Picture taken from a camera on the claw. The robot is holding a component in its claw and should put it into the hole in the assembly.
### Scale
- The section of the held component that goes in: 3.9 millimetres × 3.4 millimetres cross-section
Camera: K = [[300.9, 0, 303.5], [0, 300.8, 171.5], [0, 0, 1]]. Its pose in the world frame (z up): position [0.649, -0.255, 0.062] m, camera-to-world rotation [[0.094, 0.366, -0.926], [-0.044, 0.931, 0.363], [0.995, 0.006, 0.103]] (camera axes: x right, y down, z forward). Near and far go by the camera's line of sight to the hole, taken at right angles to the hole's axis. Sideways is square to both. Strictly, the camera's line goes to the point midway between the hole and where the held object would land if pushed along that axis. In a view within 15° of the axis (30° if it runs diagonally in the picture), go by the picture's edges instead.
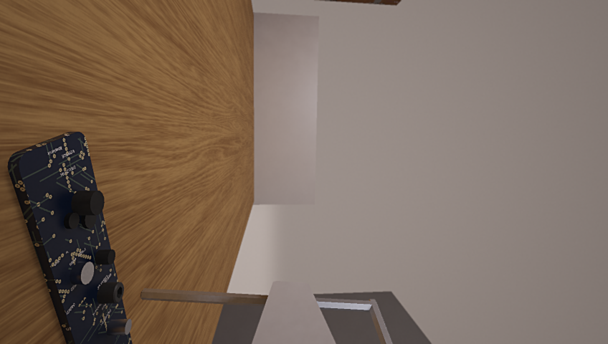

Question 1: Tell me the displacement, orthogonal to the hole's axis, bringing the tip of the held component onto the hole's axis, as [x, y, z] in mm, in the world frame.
[-0.7, -0.4, 0.0]
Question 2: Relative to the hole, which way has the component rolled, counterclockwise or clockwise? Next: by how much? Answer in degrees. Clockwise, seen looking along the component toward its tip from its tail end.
Unclear from this view: somewhere between 20.0° clockwise and 20.0° counterclockwise. I'd look again from closer, or from another side.
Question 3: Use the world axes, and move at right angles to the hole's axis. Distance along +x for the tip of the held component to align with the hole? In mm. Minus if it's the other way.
-0.7
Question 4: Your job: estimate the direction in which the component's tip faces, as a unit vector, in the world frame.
[-0.07, -0.06, -1.00]
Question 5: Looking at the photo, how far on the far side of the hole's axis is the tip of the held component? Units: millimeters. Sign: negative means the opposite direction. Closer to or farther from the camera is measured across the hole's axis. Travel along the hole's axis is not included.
-0.3
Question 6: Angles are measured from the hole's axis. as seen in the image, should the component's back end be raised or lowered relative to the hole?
it should be raised.
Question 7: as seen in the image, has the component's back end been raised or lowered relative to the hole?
it's been lowered.
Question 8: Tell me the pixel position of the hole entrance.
(119, 292)
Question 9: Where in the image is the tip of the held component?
(142, 293)
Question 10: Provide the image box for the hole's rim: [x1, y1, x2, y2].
[116, 286, 122, 298]
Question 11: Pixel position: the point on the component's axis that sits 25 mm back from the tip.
(213, 297)
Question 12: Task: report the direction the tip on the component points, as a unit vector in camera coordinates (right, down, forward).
[-0.99, -0.08, -0.06]
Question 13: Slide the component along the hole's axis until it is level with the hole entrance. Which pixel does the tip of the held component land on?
(118, 294)
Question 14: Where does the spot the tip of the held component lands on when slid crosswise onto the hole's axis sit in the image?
(143, 291)
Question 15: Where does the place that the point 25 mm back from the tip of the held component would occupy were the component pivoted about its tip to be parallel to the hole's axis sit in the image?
(214, 291)
